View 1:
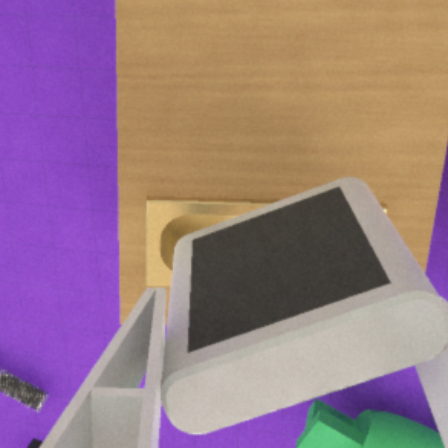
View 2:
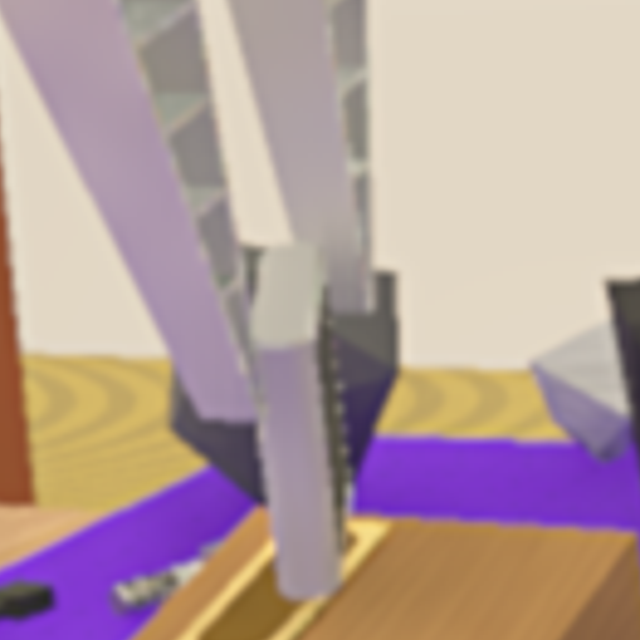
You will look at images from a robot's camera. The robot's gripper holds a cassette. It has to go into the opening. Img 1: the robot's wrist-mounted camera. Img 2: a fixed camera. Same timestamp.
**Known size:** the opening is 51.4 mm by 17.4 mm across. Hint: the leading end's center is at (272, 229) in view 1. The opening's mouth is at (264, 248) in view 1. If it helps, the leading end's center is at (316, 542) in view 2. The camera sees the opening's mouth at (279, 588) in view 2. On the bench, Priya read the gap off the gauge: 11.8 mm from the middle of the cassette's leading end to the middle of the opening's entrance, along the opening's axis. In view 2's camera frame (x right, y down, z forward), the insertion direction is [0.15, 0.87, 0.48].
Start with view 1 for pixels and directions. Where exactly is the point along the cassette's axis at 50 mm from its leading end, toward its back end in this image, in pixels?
(299, 347)
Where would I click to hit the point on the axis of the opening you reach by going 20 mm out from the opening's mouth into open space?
(271, 292)
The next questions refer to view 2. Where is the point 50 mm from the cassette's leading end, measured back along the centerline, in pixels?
(289, 319)
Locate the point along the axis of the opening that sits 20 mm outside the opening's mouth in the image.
(259, 503)
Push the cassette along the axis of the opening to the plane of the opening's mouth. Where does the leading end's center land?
(327, 593)
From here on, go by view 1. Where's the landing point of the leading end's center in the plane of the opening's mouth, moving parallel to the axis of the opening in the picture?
(268, 205)
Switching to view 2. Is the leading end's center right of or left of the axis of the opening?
right
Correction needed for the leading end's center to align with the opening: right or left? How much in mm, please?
left, 9.5 mm
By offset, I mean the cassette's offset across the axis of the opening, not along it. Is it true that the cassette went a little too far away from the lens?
No
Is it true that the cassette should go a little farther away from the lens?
Yes
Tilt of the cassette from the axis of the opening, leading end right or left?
left
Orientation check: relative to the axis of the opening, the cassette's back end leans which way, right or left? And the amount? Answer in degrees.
right, 5°
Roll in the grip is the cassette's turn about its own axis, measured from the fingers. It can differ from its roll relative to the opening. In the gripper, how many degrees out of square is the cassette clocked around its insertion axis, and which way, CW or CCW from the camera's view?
23° CCW
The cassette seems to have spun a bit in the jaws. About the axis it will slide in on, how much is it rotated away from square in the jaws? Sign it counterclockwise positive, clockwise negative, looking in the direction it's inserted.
23°
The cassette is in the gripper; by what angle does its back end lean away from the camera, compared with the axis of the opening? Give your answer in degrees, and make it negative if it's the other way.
-3
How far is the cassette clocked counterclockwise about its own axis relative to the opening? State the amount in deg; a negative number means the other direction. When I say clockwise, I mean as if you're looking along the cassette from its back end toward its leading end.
23
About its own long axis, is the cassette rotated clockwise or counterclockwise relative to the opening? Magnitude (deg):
counterclockwise, 23°
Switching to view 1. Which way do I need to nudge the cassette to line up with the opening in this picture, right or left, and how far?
Left, 2.7 mm
